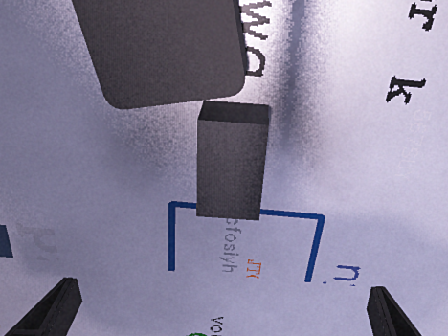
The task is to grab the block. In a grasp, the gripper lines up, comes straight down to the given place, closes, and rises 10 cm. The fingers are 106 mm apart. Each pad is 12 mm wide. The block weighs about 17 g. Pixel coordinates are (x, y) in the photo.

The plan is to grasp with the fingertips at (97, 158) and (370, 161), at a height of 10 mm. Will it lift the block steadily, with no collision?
Yes
